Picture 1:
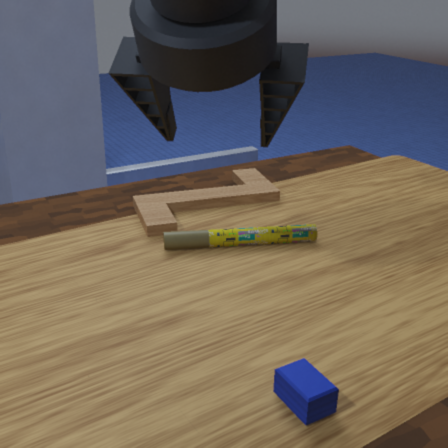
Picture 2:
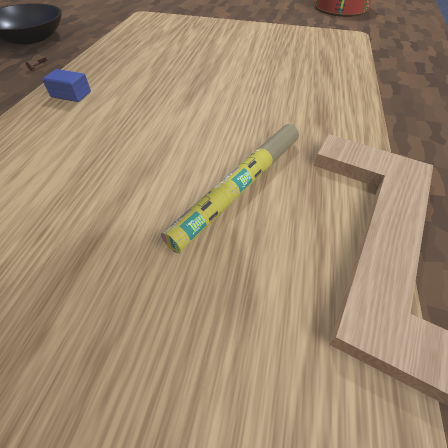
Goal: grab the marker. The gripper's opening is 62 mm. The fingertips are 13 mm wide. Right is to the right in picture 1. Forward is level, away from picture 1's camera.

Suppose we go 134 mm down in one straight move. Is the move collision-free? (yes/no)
no
